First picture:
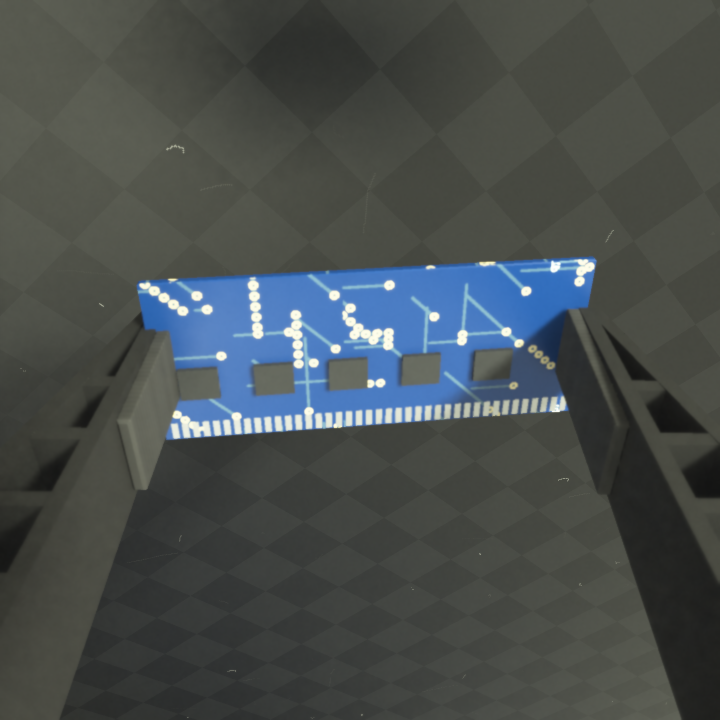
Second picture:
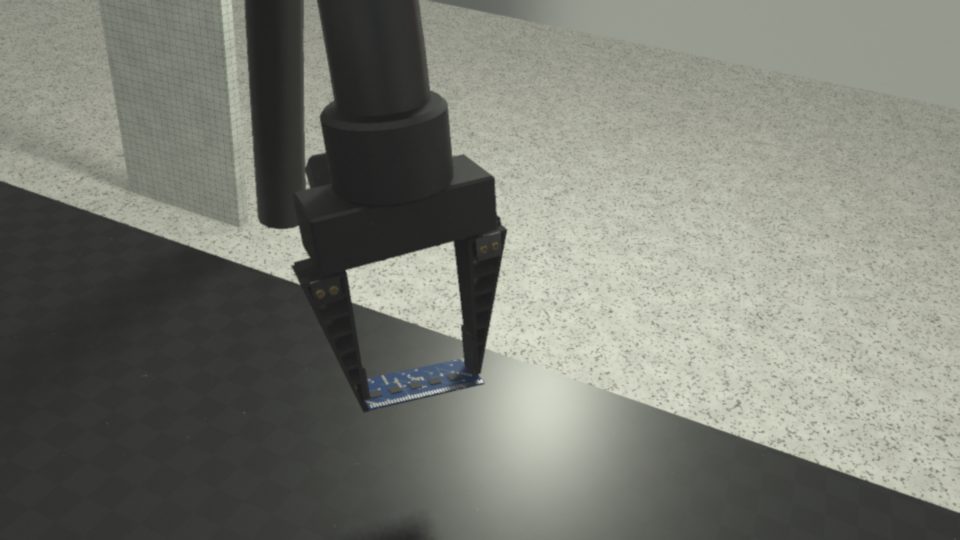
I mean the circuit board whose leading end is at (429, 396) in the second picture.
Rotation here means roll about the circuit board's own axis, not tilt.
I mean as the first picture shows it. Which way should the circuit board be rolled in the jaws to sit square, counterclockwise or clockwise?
clockwise

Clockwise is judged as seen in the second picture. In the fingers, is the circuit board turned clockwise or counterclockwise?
clockwise
